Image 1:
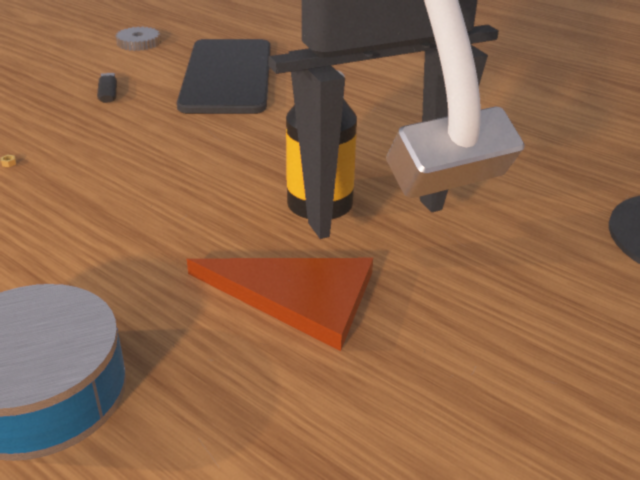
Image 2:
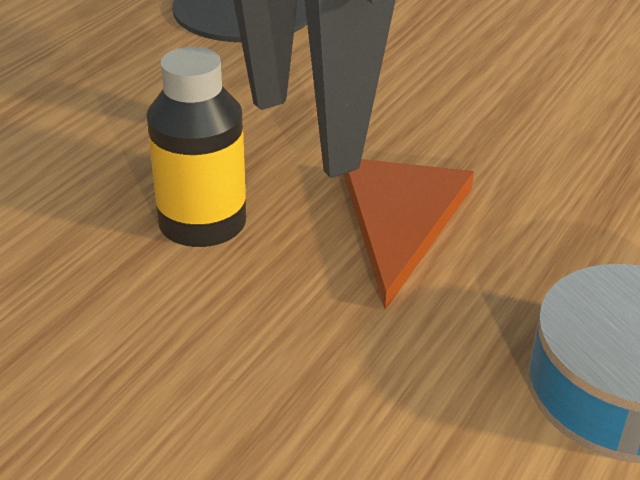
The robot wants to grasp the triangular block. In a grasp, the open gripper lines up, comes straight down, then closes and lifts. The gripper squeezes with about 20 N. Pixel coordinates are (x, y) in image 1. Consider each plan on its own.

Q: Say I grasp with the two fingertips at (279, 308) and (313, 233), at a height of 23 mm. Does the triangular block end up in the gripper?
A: No.

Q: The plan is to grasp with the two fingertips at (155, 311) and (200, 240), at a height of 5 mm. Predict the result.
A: It's held firmly, and lifts cleanly.

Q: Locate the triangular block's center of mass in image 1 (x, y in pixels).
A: (298, 289)

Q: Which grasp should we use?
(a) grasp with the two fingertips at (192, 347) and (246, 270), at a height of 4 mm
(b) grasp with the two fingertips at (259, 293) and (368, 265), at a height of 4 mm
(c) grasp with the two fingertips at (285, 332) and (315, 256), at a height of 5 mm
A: (c)
